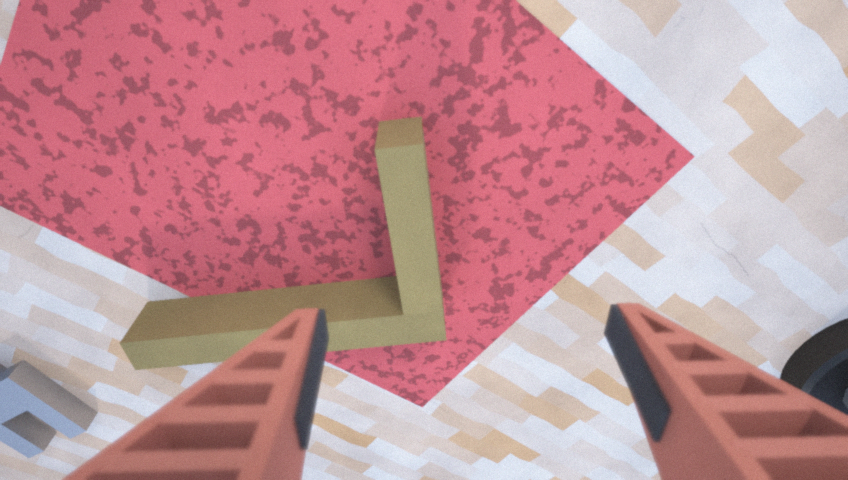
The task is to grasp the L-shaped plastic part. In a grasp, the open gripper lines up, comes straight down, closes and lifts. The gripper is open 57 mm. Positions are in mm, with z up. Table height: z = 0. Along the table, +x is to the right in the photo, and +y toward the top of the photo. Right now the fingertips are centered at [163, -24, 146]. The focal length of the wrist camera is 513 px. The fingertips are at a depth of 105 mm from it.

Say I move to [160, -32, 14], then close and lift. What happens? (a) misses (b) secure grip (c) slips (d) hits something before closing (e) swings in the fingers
b

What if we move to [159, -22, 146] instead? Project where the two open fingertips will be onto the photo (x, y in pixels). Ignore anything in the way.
[310, 317] and [592, 312]

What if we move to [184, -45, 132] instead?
[430, 350] and [659, 345]

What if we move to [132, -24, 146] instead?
[176, 325] and [457, 320]

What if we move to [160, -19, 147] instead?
[309, 308] and [599, 302]

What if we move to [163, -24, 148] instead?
[325, 331] and [610, 326]

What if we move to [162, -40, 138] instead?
[337, 353] and [581, 348]

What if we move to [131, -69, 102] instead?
[261, 338] and [438, 335]

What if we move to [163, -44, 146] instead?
[336, 392] and [589, 387]
